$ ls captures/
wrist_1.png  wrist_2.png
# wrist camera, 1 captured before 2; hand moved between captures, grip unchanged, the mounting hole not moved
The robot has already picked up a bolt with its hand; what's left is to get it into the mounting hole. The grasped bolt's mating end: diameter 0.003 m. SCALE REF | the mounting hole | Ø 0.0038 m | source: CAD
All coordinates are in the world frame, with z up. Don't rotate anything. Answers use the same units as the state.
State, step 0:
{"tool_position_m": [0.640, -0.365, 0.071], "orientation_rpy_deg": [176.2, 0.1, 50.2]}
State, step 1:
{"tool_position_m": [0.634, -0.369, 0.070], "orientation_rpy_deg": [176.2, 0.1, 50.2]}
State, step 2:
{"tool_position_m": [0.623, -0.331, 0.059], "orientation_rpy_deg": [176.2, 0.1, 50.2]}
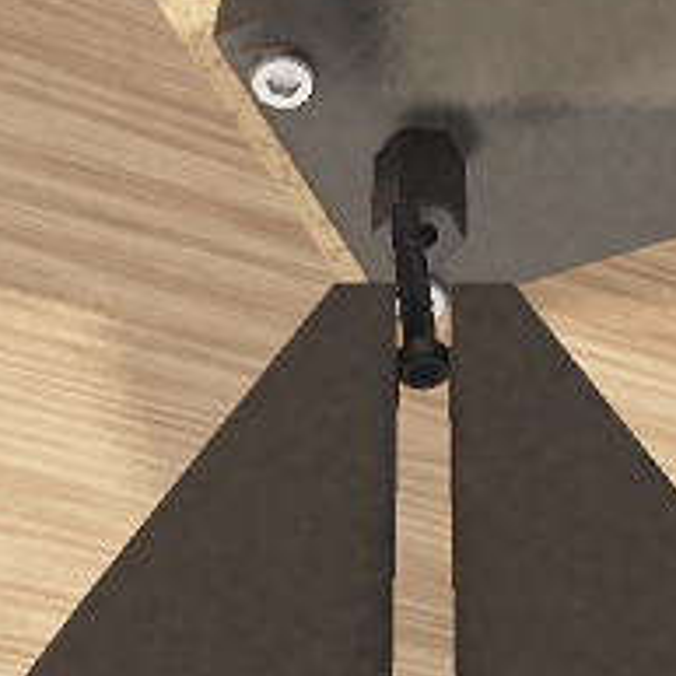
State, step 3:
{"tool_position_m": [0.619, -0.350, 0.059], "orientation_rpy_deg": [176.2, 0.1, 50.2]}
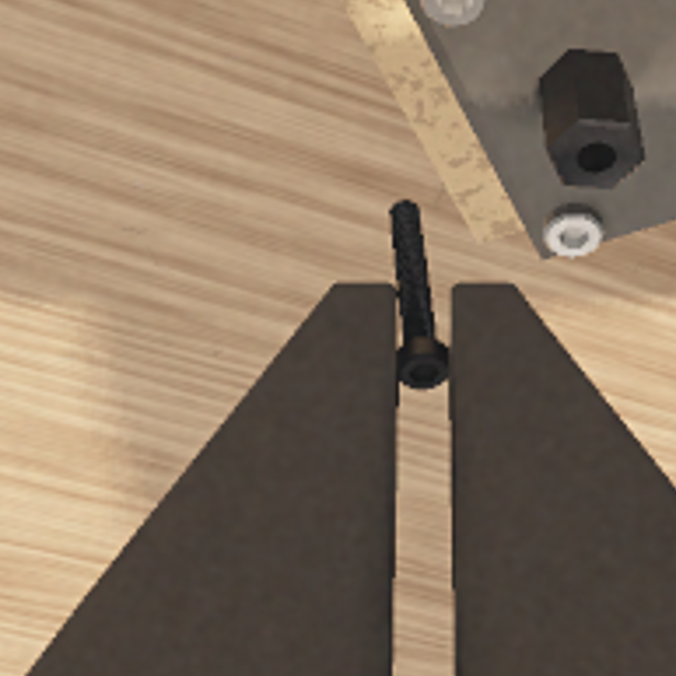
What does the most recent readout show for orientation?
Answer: [176.2, 0.1, 50.2]
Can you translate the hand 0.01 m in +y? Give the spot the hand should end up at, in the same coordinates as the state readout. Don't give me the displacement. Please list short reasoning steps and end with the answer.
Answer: Now at [0.619, -0.350, 0.059]
Move by [0.000, 0.010, 0.000]
x: 0.619 + 0.000 = 0.619
y: -0.350 + 0.010 = -0.340
z: 0.059 + 0.000 = 0.059
Answer: [0.619, -0.340, 0.059]
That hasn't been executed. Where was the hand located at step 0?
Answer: [0.640, -0.365, 0.071]
